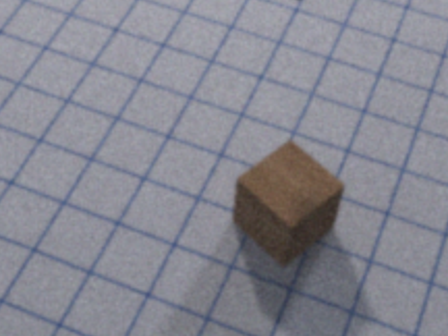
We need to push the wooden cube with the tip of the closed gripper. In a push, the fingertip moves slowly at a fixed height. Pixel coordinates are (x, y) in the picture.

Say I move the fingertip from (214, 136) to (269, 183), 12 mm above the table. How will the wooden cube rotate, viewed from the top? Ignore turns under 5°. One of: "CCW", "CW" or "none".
none
